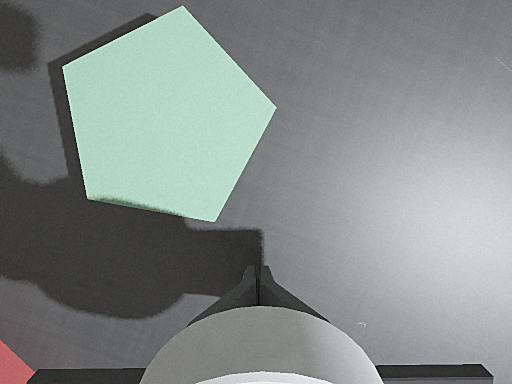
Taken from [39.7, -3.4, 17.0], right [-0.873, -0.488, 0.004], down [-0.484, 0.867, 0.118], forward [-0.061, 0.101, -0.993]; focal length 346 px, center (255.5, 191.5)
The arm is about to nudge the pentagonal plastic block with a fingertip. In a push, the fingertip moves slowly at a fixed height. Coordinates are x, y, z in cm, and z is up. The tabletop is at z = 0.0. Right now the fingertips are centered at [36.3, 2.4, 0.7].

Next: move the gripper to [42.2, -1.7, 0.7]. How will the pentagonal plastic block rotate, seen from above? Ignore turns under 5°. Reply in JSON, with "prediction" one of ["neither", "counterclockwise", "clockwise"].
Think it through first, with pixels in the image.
The push goes from [257, 287] to [189, 155].
In the image, it goes mostly up.
The center of mass is at [173, 125]. Projected to the push's height, it's at [177, 126].
The push's line passes through the center of mass.
Pushing up, through the center of mass, slides it with almost no turn.
Answer: {"prediction": "neither"}
